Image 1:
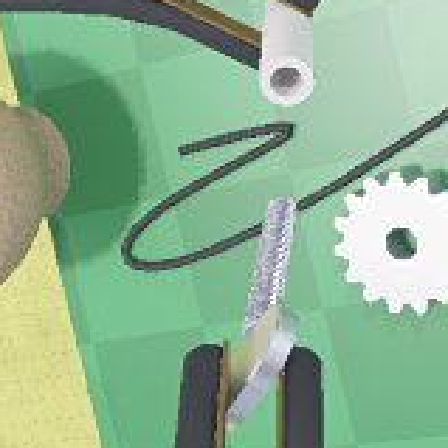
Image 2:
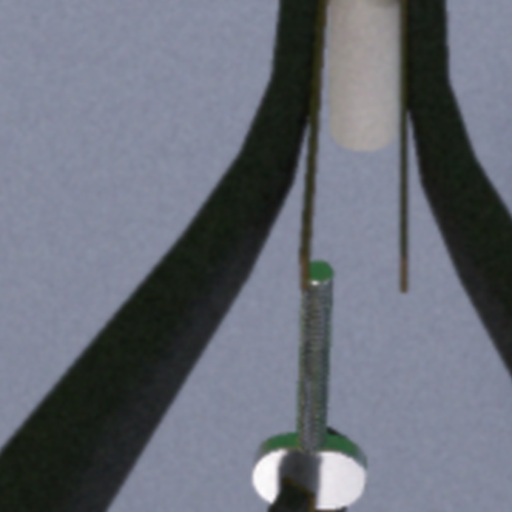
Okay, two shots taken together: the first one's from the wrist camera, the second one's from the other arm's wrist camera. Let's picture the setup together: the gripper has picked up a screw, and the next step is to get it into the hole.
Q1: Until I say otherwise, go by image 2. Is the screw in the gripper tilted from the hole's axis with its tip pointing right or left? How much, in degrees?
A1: Right, 3°
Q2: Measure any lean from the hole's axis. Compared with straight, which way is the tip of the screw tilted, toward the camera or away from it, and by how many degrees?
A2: Away from the camera, 4°
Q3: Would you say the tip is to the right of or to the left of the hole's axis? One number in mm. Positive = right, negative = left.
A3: -5.5
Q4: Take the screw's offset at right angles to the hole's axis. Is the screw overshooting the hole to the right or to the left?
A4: left
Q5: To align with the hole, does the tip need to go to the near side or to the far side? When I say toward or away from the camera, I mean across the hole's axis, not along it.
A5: Near side
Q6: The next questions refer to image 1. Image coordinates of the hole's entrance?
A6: [286, 81]
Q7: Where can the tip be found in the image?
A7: [282, 208]
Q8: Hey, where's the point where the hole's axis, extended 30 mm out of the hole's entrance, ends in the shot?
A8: [284, 184]
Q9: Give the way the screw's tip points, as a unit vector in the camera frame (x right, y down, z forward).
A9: [0.10, -0.41, 0.91]
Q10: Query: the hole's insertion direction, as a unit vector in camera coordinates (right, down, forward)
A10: [0.02, -0.41, 0.91]
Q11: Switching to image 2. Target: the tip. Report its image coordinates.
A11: [317, 270]
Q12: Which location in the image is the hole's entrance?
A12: [364, 126]
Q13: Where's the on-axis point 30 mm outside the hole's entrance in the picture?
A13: [363, 320]
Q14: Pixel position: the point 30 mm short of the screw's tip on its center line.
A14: [310, 454]
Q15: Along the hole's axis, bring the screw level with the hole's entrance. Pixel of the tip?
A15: [315, 108]
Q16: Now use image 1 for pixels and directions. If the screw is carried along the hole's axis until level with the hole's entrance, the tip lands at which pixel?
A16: [284, 120]
